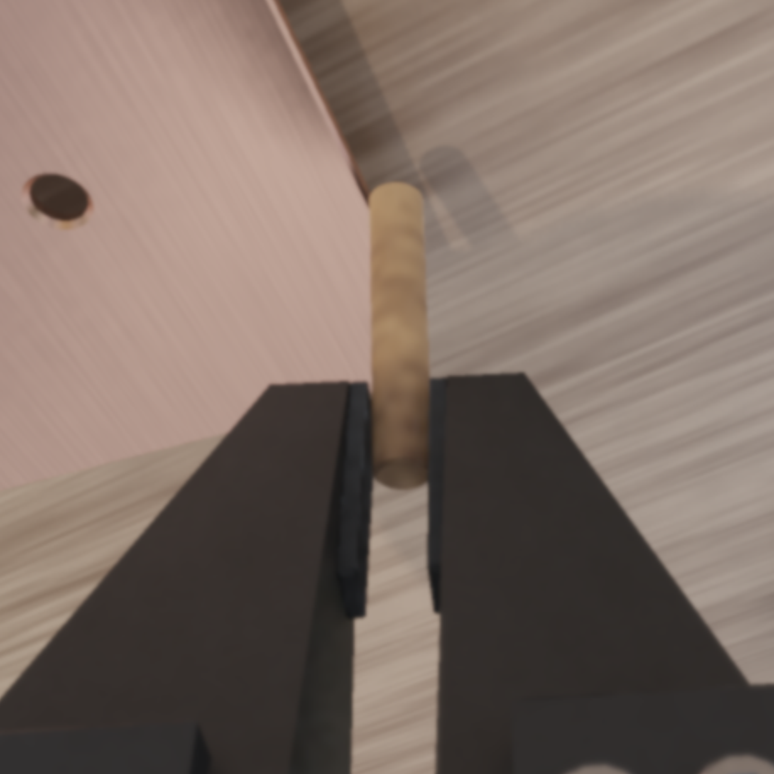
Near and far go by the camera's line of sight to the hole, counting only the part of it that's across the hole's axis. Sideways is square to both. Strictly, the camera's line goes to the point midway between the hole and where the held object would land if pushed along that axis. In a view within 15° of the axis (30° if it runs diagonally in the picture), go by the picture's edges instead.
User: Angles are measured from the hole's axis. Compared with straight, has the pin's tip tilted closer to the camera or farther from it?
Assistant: Closer to the camera.

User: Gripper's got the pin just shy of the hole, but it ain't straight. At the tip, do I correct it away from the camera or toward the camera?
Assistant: Away

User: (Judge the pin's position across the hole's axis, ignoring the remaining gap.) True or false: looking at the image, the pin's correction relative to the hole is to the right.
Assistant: False

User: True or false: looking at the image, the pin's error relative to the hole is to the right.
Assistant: True

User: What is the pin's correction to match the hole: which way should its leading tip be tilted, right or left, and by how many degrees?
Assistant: Right, 5 degrees
